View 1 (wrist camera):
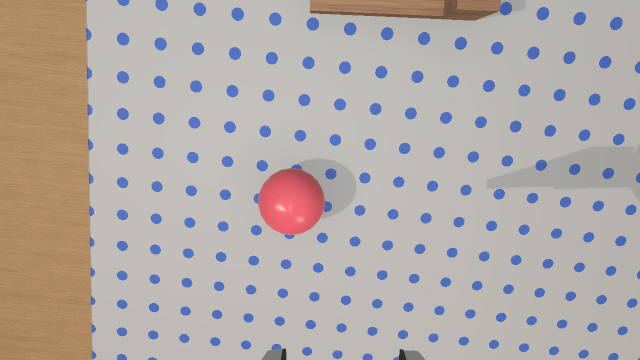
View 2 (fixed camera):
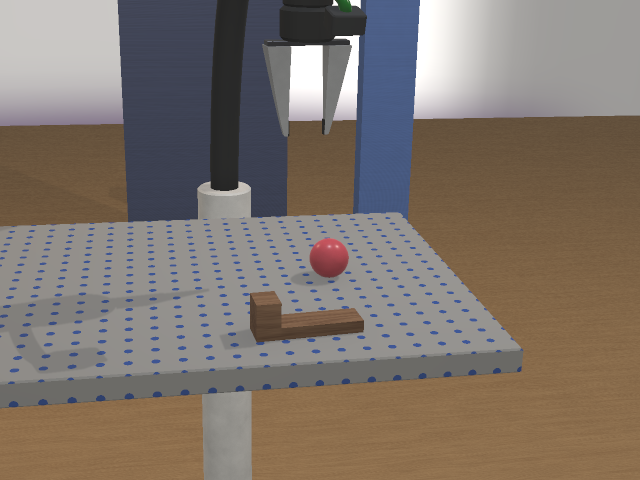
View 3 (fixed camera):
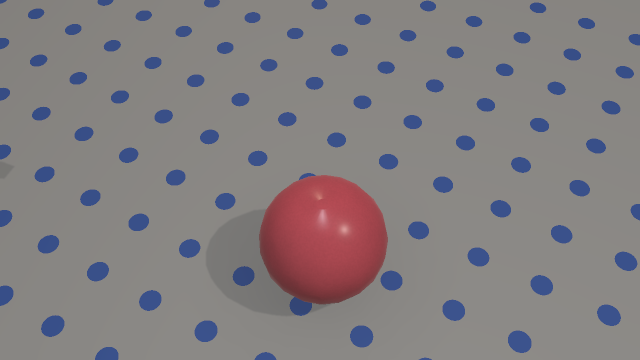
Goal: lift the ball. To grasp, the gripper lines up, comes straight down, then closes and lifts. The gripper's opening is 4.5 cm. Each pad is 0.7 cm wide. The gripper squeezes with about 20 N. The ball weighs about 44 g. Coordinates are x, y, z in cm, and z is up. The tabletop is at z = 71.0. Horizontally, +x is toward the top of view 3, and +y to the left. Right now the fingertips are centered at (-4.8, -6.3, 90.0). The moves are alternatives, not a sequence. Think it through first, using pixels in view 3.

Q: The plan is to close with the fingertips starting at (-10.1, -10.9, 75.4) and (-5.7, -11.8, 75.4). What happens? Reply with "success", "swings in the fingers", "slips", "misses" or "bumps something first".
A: Open fingertips: (383, 282) and (400, 181)
Their height above the table: 4.4 cm
Way in: clear.
Between the pads: nothing. They close 0.5 cm to the side of it.
Answer: misses

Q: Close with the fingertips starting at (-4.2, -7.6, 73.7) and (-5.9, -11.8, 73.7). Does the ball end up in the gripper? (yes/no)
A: Open fingertips: (299, 177) and (397, 209)
Their height above the table: 2.7 cm
Way in: clear.
The fingers overlap it by 1.5 cm from their tips.
They meet a corner or a slope.
That's too steep for friction to hold.
Answer: no
